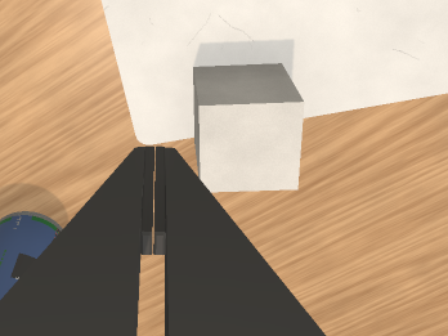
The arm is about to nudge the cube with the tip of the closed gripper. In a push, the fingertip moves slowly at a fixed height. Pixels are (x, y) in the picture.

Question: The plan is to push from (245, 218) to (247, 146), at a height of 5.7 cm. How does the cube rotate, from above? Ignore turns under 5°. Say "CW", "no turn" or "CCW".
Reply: no turn
